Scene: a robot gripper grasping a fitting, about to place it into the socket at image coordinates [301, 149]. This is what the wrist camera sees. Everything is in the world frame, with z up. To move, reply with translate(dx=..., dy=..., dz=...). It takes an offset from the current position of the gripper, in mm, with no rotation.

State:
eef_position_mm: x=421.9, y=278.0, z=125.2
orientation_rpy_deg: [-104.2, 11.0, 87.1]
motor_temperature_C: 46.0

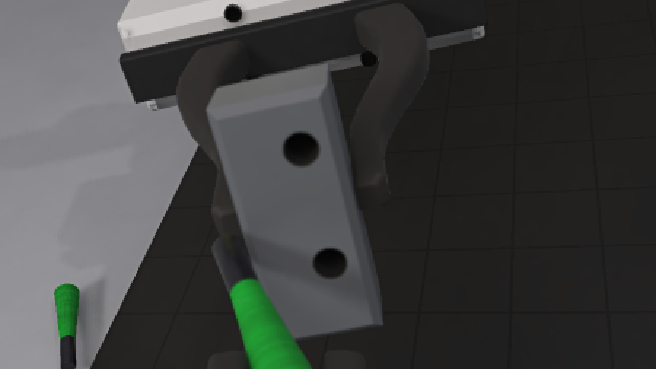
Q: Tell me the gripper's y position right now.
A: 278.0 mm
